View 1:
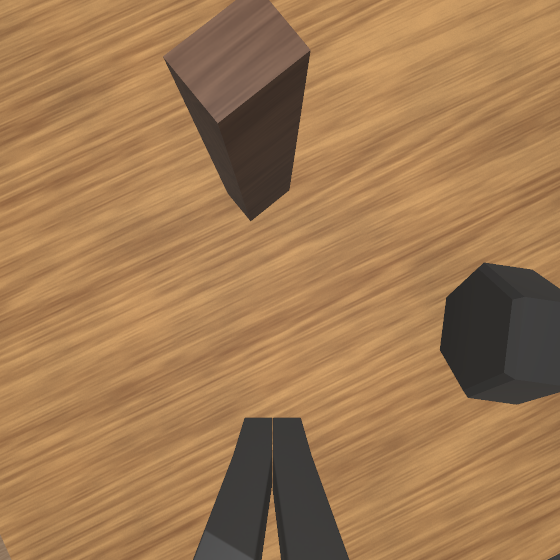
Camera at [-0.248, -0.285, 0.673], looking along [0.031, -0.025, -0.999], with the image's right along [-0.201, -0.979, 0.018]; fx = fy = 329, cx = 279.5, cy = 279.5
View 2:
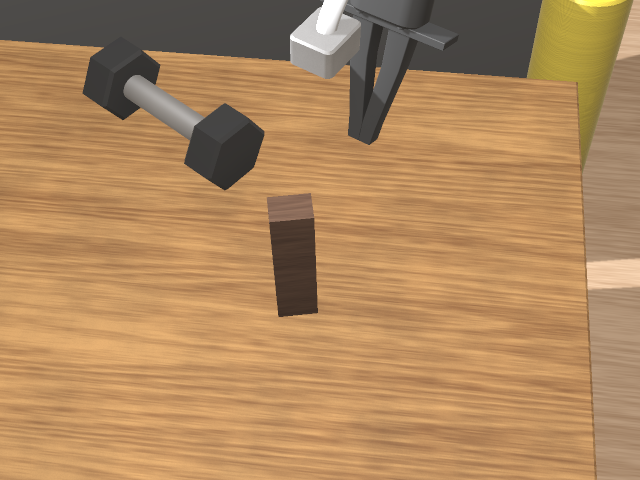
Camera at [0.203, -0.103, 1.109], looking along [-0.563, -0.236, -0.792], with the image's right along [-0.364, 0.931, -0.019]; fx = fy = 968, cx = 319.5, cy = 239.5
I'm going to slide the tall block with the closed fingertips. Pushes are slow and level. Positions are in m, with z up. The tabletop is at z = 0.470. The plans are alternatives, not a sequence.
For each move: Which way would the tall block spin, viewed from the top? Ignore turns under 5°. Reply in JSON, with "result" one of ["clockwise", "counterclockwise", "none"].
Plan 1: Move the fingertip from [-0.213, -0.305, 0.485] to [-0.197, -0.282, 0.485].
{"result": "clockwise"}
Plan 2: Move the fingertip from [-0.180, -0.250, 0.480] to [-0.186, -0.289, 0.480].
{"result": "none"}
